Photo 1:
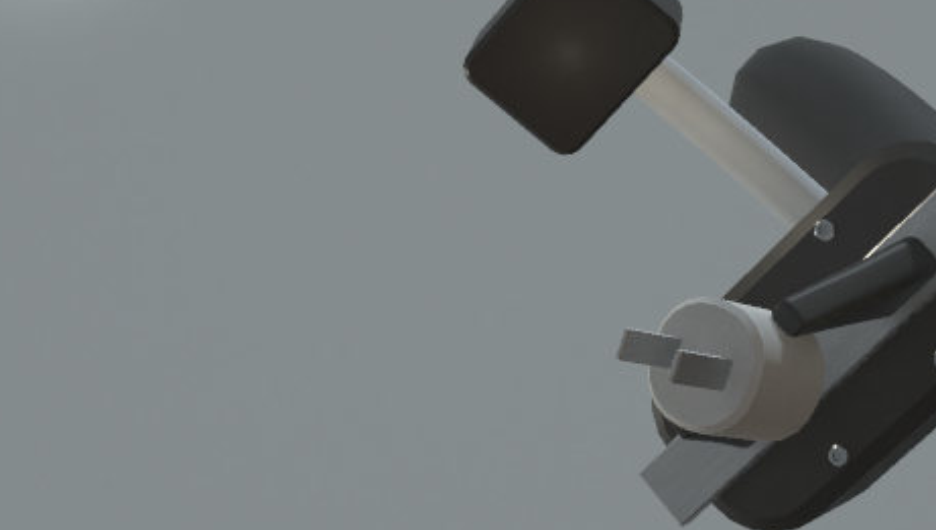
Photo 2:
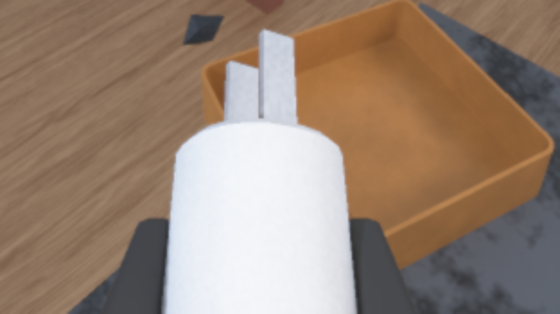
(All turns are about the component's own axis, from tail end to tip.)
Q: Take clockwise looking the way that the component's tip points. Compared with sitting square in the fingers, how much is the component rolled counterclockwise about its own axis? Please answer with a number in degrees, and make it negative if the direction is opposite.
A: -30

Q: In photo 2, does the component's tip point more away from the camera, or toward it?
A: away

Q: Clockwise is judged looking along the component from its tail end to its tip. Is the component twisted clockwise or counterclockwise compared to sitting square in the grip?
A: clockwise
